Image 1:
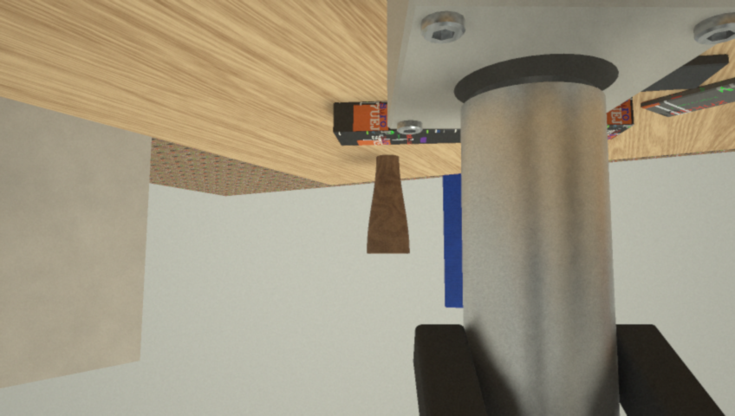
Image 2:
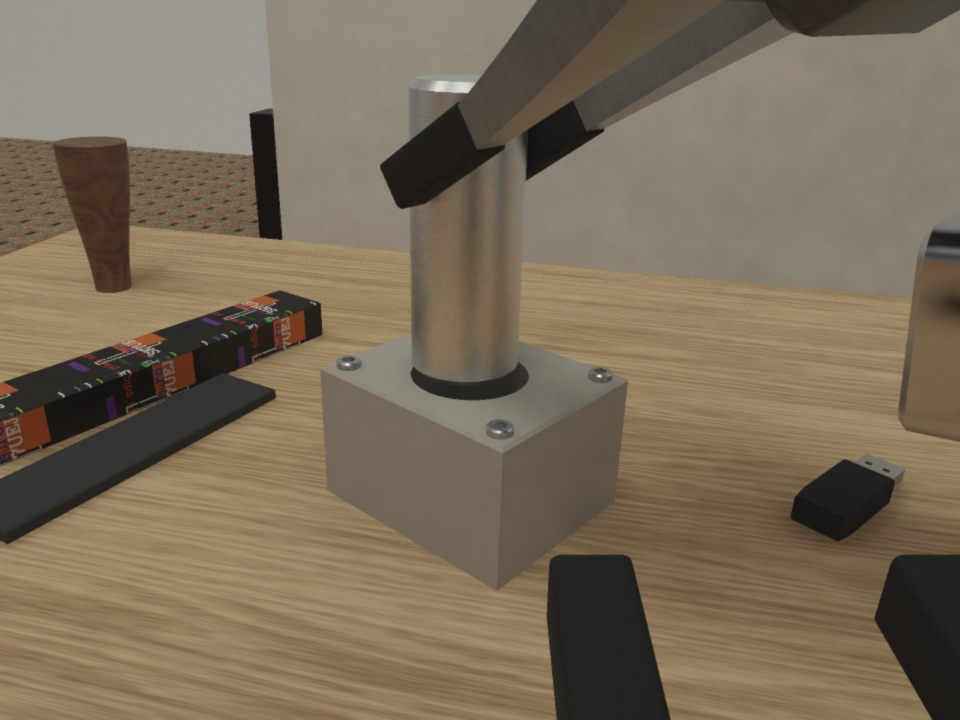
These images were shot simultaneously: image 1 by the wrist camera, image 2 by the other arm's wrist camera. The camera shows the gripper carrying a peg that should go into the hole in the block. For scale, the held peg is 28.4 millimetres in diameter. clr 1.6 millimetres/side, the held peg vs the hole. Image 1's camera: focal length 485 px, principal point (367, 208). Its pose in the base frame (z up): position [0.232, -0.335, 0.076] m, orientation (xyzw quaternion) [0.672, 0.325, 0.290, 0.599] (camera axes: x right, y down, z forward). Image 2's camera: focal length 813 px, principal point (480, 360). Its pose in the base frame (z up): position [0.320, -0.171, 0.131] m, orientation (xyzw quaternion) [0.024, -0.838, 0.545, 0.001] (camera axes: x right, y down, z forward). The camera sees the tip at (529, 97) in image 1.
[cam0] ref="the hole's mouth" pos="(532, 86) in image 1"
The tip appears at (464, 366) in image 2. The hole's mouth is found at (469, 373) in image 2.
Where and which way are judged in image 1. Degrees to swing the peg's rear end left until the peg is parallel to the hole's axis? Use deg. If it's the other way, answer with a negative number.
-1
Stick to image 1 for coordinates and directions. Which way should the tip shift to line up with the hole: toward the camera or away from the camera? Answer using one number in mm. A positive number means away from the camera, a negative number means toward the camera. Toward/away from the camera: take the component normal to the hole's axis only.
-2
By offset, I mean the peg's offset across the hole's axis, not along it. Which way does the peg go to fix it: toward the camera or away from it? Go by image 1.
Toward the camera, 2 mm.
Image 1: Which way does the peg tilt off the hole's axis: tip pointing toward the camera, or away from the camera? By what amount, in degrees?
Toward, 1°
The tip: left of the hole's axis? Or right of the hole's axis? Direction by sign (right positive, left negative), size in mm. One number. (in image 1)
-1
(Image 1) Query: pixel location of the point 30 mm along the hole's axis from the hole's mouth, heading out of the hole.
(538, 233)
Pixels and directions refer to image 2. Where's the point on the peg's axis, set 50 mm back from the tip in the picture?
(467, 178)
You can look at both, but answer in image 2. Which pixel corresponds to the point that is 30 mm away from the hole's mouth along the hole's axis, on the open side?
(472, 266)
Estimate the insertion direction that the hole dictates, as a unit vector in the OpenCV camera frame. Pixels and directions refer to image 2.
[-0.03, 0.91, 0.41]
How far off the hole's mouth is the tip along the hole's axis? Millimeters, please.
2 mm
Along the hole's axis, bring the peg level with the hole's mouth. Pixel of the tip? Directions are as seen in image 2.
(464, 371)
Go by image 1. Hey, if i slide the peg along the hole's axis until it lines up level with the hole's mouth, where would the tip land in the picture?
(529, 90)
